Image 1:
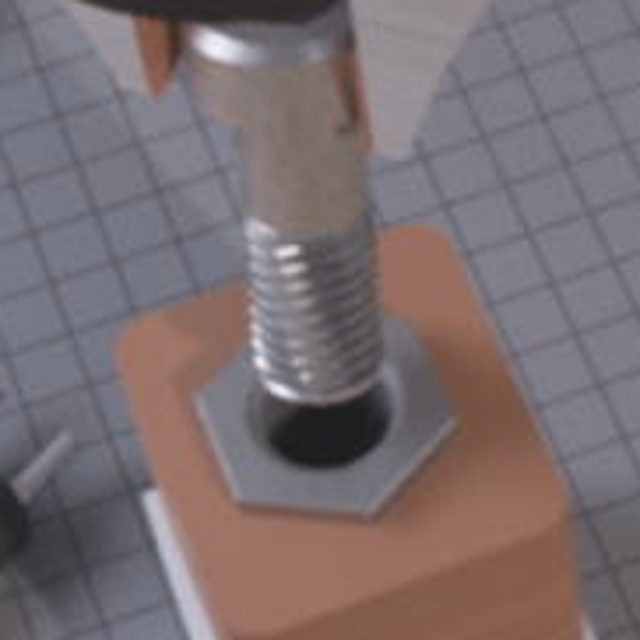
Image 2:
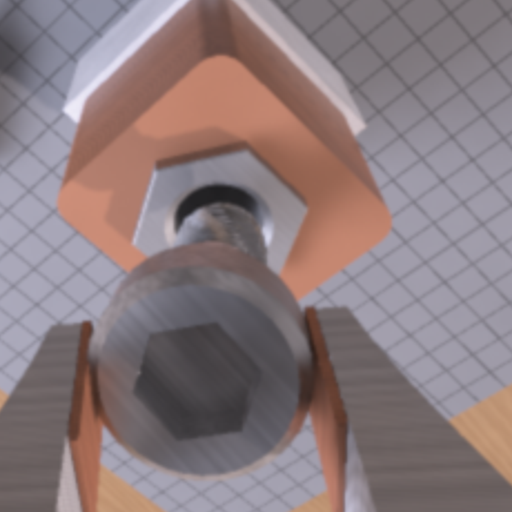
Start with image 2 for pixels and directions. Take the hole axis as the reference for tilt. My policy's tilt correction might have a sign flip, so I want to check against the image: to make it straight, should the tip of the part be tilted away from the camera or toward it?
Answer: The tip should be tilted toward the camera.

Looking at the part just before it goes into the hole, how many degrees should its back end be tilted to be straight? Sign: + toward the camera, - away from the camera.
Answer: -19°

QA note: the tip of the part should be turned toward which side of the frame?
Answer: Left

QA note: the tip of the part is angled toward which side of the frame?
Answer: Right

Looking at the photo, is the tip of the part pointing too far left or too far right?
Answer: It's pointing too far right.

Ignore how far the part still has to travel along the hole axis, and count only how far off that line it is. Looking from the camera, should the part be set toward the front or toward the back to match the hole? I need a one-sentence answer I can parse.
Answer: It should be set toward the back.

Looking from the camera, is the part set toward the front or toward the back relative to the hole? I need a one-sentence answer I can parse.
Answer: It is set toward the front.

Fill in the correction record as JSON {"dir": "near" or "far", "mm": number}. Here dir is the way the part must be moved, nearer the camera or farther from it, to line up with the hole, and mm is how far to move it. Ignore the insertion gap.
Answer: {"dir": "far", "mm": 1.4}
